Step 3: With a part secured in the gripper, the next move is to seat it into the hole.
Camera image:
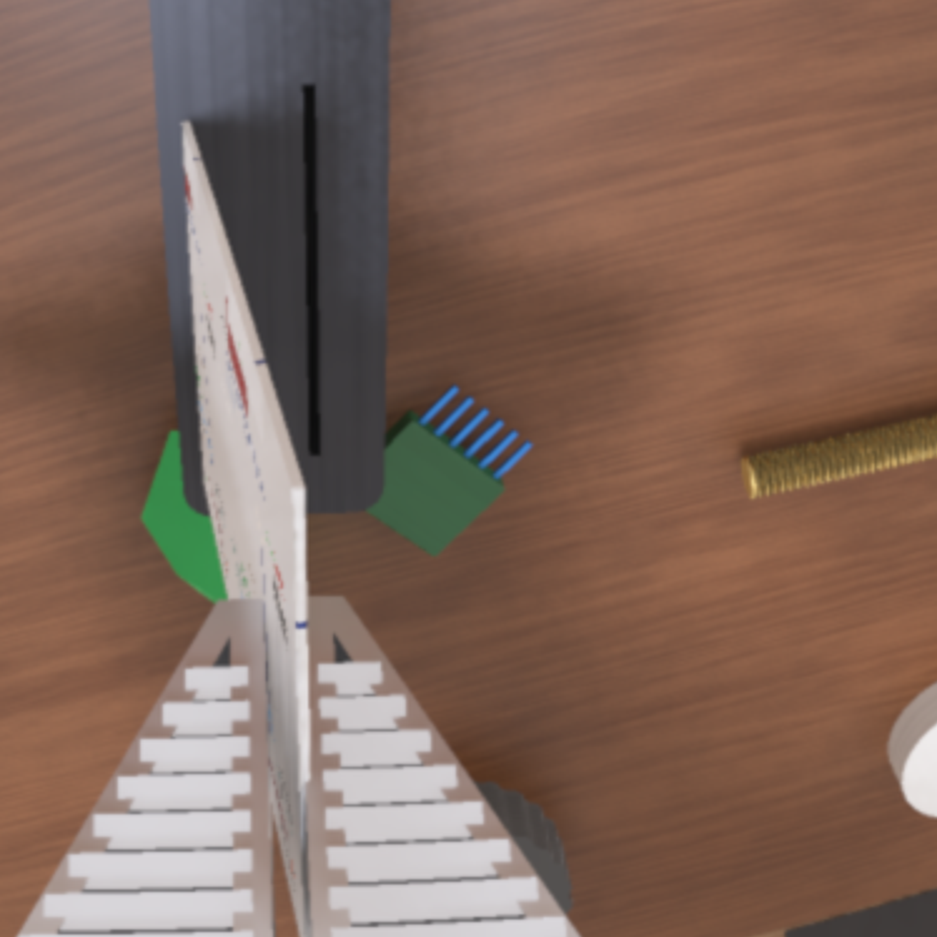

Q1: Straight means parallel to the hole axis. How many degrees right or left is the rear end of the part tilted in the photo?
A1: 8° right.
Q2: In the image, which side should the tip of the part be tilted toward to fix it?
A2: Right
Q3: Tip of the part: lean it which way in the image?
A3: Right
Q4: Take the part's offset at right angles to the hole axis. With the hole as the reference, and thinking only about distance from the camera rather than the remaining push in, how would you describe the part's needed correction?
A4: Closer to the camera
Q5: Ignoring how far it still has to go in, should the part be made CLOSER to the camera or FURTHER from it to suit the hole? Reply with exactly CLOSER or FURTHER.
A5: CLOSER
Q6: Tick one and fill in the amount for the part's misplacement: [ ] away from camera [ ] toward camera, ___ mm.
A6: Away from camera, 4.4 mm
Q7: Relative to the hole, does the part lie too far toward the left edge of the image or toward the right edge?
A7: It lies too far toward the left edge.
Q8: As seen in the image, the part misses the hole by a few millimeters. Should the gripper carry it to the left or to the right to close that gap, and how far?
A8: To the right, 15.3 mm
